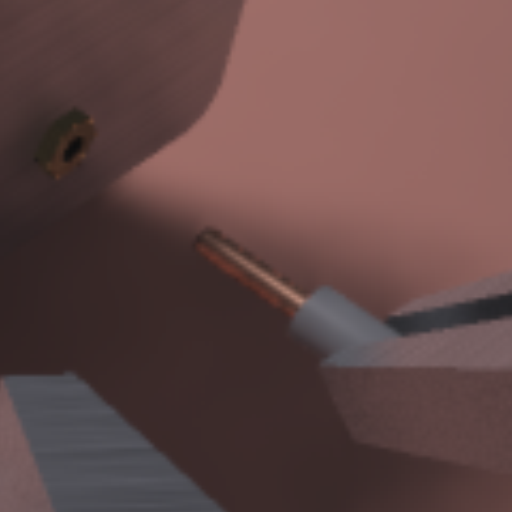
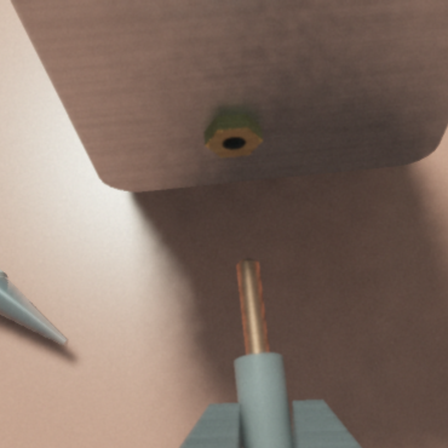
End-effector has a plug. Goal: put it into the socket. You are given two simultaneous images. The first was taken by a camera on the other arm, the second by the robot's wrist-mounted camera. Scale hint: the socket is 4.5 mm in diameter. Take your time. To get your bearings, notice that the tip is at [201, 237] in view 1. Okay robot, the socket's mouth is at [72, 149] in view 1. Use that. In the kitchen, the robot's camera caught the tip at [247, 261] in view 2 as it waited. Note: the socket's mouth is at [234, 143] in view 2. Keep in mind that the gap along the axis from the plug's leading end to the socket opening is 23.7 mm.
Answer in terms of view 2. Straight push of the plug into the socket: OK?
Yes. It's lined up and straight, so guide it straight in.
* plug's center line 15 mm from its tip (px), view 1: [289, 298]
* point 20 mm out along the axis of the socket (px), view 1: [180, 223]
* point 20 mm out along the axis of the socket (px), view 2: [245, 242]
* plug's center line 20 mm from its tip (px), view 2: [259, 370]
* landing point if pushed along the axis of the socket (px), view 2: [234, 142]
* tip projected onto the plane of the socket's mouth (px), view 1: [73, 148]
